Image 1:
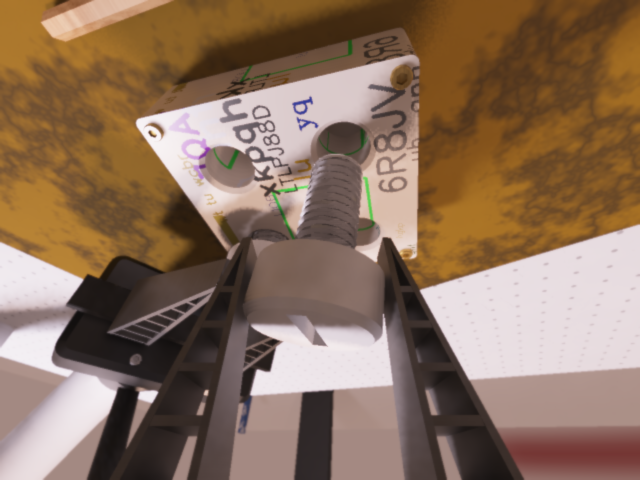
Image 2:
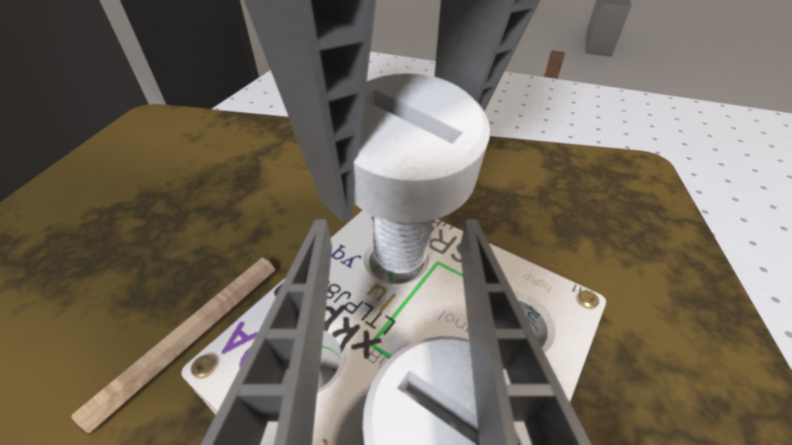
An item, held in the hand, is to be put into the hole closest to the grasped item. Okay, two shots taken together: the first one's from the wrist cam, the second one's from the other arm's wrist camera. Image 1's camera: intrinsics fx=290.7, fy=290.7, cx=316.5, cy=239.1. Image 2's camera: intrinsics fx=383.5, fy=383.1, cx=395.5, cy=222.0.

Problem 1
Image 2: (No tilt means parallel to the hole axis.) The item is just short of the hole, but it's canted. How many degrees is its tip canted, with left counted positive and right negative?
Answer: +1.7°
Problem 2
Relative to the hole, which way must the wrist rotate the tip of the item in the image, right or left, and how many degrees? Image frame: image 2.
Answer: Right, 1.7 degrees
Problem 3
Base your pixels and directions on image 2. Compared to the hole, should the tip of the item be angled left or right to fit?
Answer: Right.
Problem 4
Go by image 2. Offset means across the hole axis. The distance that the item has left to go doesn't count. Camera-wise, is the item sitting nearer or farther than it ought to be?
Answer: nearer
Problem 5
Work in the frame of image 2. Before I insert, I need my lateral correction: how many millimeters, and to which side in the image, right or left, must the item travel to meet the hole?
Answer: 2 mm, left
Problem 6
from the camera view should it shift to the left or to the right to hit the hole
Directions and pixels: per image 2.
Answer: to the left
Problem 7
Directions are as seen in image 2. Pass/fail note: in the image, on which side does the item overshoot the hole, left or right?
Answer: Right
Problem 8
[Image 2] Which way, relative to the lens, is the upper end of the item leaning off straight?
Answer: Toward the lens
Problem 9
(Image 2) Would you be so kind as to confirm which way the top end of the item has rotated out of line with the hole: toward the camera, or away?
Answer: Toward
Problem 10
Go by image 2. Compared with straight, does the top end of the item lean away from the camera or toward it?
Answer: toward
